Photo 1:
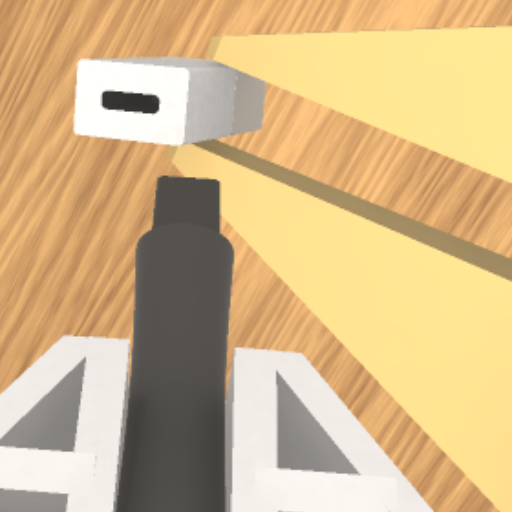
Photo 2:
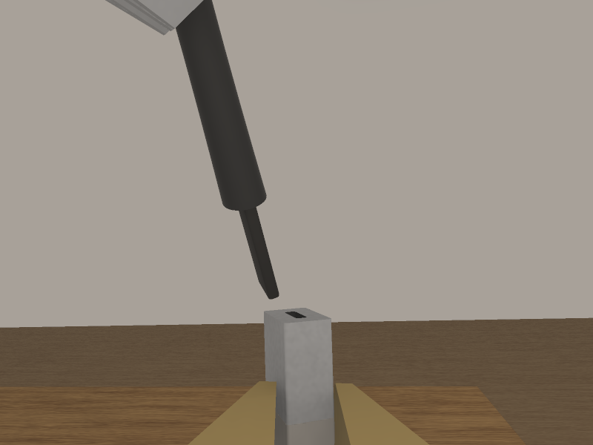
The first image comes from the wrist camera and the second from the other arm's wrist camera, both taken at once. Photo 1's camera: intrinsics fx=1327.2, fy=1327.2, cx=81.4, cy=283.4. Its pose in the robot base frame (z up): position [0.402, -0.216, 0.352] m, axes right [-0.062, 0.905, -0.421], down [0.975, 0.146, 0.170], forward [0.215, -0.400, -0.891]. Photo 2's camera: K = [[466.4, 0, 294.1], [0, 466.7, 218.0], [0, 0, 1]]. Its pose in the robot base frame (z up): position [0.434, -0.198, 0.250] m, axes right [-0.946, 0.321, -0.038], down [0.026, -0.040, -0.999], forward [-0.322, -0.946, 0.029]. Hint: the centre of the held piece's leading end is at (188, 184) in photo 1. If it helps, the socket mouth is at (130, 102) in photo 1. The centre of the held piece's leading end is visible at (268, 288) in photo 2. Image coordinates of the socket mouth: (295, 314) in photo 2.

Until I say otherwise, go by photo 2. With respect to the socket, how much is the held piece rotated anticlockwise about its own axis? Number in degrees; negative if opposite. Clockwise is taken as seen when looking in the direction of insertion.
-3
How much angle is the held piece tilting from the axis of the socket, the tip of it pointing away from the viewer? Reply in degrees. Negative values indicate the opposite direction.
25
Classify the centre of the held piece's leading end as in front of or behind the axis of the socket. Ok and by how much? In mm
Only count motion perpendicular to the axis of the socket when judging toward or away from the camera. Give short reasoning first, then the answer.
Photo 2: tip at (268, 288), socket at (295, 314)
Photo 1: tip at (188, 184), socket at (130, 102)
Let g be the gap along the axis, d the offset away from photo 2's camera, and s the offset to the right in photo 2
s ≈ -3.6 mm
In photo 2 it looks 3.4 mm out along the axis: 0.99 g + 0.17 d = 3.4
In photo 1 it looks -4.4 mm out along the axis: 0.39 g + 0.82 d - 0.43 s = -4.4
Solving: g = 5.1 mm, d = -9.7 mm
So: In front, 9.7 mm
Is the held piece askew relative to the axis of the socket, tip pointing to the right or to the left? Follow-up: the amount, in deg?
Right, 11°
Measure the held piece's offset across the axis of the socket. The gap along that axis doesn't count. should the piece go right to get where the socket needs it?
yes
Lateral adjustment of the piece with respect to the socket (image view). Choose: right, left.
Right
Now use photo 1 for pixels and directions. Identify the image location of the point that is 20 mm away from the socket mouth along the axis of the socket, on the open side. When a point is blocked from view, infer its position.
(31, 112)
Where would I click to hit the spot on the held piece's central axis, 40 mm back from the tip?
(173, 462)
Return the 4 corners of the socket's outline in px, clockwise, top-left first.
(101, 89), (160, 95), (158, 114), (100, 108)
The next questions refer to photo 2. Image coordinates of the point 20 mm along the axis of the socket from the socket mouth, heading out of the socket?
(291, 180)
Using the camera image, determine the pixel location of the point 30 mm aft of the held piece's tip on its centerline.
(201, 44)
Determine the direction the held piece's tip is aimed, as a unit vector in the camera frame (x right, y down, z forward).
[0.21, 0.90, 0.39]
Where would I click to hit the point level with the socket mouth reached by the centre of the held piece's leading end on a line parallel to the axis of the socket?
(270, 328)
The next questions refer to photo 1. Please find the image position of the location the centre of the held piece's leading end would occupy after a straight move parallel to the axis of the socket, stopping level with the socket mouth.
(208, 179)
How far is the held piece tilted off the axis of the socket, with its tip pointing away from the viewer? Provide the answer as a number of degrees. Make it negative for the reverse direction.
15
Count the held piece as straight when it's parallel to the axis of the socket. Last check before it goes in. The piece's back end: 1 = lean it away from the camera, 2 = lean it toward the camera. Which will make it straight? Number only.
1
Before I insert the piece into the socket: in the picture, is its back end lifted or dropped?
Dropped
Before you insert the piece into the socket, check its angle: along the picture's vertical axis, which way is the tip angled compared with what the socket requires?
Up
